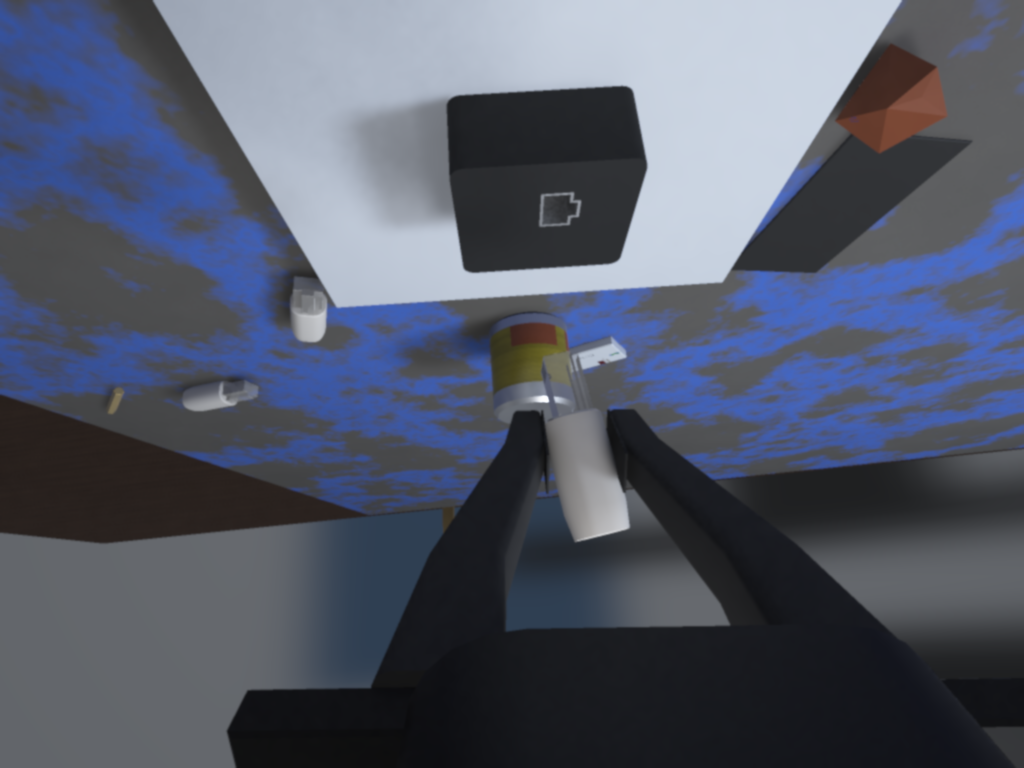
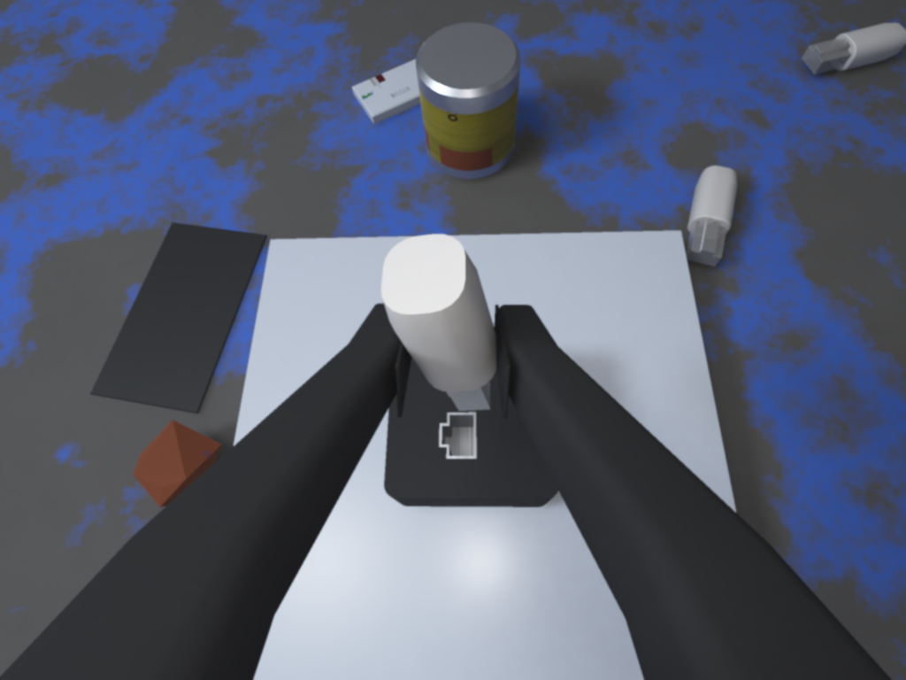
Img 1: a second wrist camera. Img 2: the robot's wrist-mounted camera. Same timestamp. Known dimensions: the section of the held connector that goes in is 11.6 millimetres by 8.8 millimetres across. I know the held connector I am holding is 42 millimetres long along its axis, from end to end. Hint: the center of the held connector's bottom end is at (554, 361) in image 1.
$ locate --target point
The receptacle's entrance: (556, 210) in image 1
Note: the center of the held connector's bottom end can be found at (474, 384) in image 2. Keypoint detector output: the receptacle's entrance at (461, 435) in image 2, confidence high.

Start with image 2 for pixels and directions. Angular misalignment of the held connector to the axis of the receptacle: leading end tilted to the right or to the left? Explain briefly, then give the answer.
Leading end at (474, 384)
30 mm back along its center line: (442, 315)
If it were straight, that would be at (472, 324)
The difference has a component of 29.1 px to the left
At about 6.22 px/mm, that's 29.1 / 6.22 = 4.7 mm
Its tail end leans asin(4.7 / 30) = 9° that way, so its leading end points to the right
Answer: right

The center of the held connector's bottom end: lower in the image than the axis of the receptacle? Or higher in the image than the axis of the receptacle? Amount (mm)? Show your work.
Leading end at (474, 384), receptacle at (461, 435)
Gap along the axis ≈ 43.9 mm
Pushed straight in, it lands at (477, 432)
Its miss has a component of 2.4 px toward the top of the picture
Scale that way ≈ 3.39 px/mm
Offset = 2.4 / 3.39 = 0.7 mm
Answer: higher, 0.7 mm

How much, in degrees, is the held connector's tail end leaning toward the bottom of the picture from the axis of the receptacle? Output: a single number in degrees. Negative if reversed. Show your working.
Leading end at (474, 384)
30 mm back along its center line: (442, 315)
If it were straight, that would be at (472, 324)
The difference has a component of 10.8 px toward the top of the picture
At about 5.62 px/mm, that's 10.8 / 5.62 = 1.9 mm
Its tail end leans asin(1.9 / 30) = 4° that way, so its leading end points toward the bottom of the picture
Answer: -4
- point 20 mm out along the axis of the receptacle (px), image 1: (563, 273)
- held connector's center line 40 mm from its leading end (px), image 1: (599, 524)
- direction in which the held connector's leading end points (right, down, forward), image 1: [-0.23, -0.93, 0.29]
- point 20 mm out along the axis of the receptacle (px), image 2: (458, 417)
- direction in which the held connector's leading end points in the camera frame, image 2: [0.21, 0.44, 0.87]
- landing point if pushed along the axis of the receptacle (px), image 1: (539, 212)
